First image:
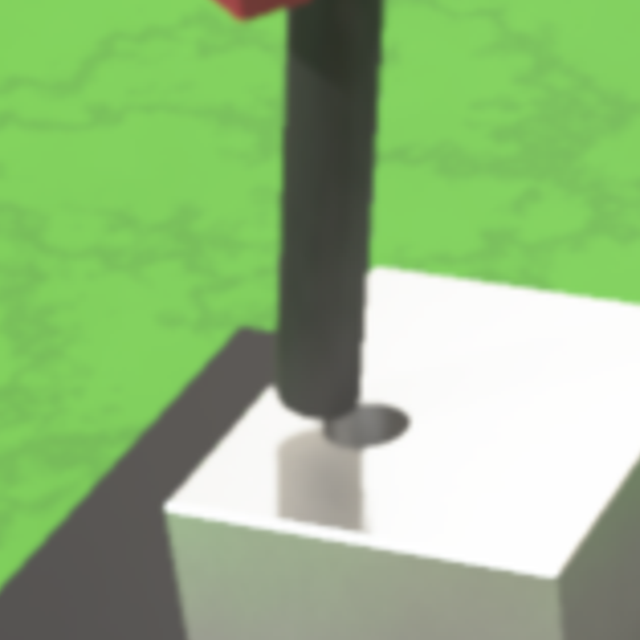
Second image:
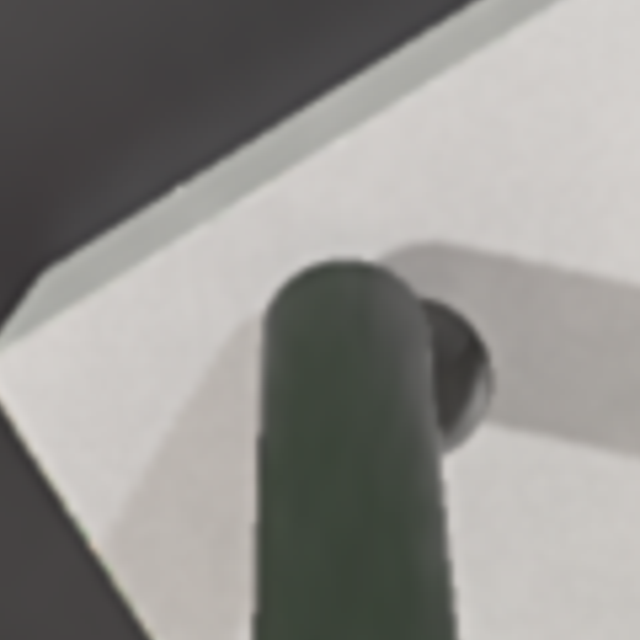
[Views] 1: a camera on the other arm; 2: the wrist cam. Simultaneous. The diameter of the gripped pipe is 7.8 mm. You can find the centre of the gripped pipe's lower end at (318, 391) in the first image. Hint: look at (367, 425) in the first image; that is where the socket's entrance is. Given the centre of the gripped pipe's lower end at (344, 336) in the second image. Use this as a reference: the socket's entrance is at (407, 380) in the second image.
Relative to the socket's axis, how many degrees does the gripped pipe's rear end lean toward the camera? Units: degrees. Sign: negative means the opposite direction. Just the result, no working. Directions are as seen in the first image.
12.2

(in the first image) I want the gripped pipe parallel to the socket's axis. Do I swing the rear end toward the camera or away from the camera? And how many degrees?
Away, 12.2°

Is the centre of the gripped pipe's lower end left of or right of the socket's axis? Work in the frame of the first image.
Left

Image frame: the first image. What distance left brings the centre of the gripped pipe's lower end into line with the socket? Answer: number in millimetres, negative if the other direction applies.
-4

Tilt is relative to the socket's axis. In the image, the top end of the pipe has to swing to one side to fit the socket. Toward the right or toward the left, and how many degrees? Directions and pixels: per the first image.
Toward the left, 7.7°

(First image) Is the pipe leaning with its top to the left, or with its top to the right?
Top to the right

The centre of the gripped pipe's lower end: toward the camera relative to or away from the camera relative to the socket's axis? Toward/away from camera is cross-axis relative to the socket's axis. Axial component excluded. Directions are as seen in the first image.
Away
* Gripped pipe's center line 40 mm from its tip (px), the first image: (335, 16)
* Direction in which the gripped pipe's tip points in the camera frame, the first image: [-0.15, 0.64, 0.75]
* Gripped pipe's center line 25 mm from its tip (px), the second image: (353, 593)
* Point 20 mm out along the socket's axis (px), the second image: (416, 463)
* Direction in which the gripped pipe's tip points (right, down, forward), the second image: [-0.02, -0.31, 0.95]
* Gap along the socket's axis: 4 mm
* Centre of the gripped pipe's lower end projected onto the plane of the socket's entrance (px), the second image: (344, 325)
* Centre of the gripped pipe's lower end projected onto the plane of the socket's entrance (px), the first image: (323, 425)
